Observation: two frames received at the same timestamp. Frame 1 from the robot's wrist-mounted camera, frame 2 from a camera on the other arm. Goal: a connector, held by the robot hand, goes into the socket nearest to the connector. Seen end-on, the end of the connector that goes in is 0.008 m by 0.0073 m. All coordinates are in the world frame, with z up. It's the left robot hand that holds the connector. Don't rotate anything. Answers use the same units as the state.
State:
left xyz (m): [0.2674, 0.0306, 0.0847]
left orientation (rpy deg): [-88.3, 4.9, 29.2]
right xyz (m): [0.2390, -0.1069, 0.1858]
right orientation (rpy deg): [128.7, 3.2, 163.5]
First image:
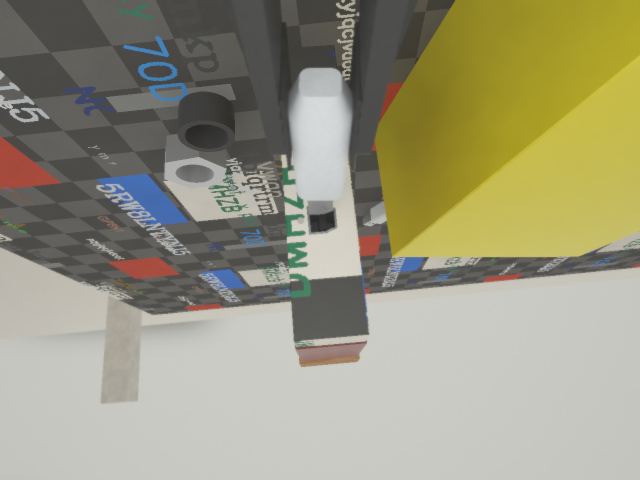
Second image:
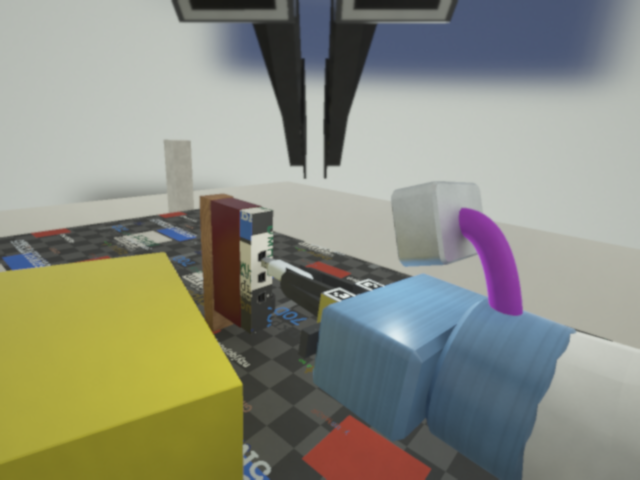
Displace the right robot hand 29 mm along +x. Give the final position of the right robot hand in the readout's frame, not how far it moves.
[0.2680, -0.1069, 0.1858]
